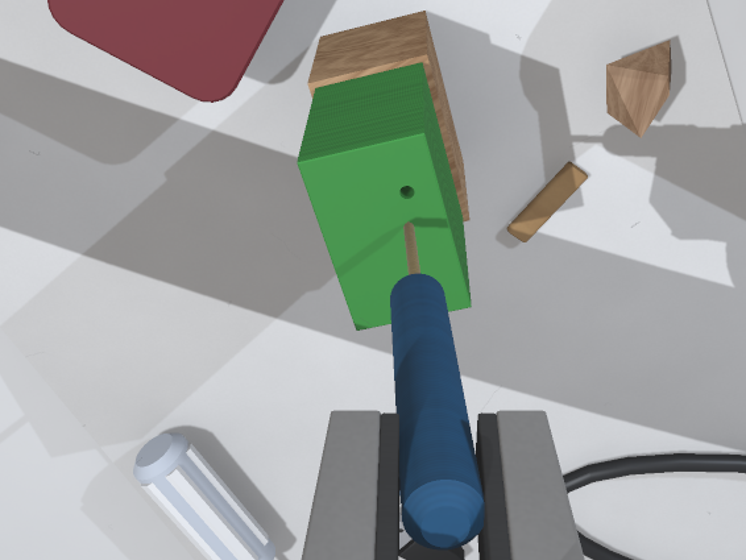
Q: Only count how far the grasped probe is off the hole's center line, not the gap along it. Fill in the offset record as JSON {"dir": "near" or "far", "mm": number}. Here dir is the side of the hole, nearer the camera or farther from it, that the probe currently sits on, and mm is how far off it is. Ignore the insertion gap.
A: {"dir": "far", "mm": 7.0}
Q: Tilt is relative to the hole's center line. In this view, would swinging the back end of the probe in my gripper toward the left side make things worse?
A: No
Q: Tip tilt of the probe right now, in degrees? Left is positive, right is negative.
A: +3°
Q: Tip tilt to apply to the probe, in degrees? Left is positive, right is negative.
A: -3°
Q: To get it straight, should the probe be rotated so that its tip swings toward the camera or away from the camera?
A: Toward the camera
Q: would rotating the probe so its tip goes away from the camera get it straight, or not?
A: no
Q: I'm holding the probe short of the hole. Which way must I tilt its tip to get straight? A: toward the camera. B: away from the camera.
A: A
